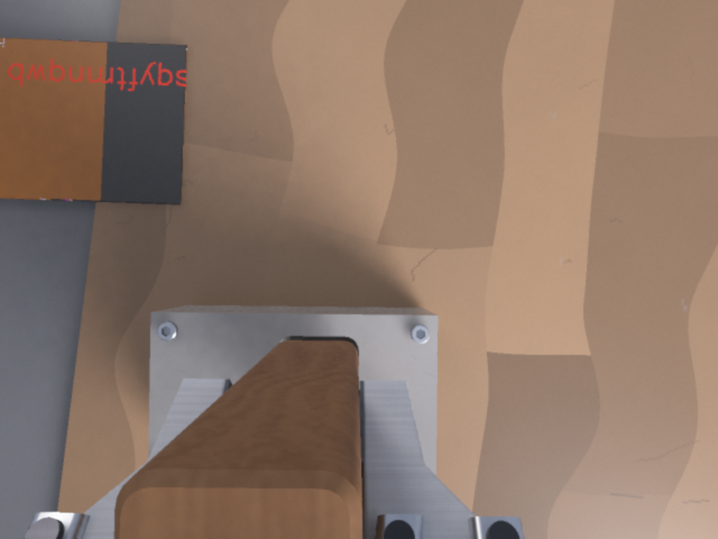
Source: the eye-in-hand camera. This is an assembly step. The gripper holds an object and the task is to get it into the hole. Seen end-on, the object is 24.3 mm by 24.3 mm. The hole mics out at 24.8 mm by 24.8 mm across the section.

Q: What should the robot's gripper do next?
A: It's lined up and straight, so guide it straight in.
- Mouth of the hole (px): [317, 377]
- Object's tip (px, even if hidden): [315, 382]
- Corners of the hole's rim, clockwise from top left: [277, 335], [359, 336], [358, 418], [276, 417]
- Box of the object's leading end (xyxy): [277, 343, 354, 420]
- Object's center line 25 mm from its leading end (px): [305, 410]
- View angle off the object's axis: 15.3°
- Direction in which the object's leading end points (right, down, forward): [-0.01, 0.01, 1.00]
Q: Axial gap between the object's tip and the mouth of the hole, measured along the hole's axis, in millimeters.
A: Unclear when looking along the axis: probably 2 to 16 mm. A side view would settle it.
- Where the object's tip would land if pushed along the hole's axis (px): [317, 377]
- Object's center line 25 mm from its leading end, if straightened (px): [305, 410]
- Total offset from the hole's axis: 0.0 mm
